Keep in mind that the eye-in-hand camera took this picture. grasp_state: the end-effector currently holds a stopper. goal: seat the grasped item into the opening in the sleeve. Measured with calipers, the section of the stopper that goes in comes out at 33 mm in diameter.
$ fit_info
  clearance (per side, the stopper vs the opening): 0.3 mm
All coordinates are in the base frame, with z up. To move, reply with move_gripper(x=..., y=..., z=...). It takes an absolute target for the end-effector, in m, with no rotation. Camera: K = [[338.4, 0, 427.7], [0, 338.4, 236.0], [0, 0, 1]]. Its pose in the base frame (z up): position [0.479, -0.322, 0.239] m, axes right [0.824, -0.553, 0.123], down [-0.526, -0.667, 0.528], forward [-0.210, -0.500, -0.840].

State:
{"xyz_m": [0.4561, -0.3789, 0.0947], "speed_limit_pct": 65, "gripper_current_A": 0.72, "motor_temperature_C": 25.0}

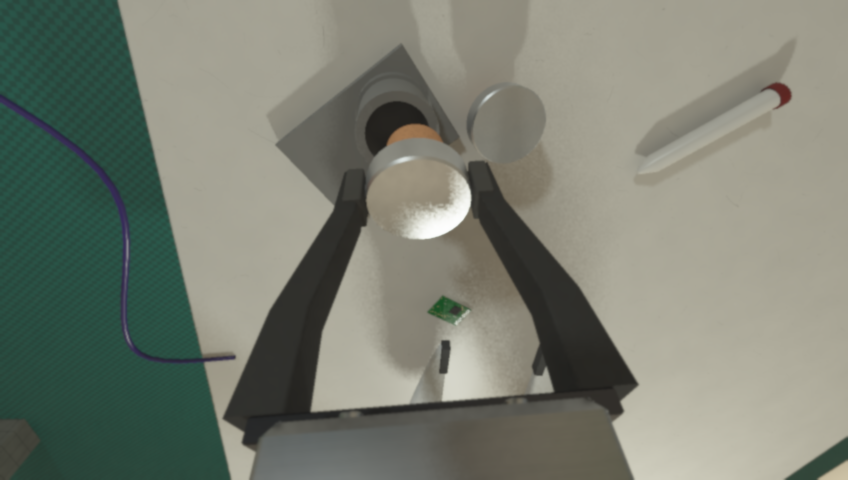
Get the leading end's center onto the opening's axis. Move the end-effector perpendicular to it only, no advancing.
move_gripper(x=0.4526, y=-0.3693, z=0.0947)
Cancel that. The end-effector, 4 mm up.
move_gripper(x=0.4561, y=-0.3789, z=0.0987)
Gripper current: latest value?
0.72 A
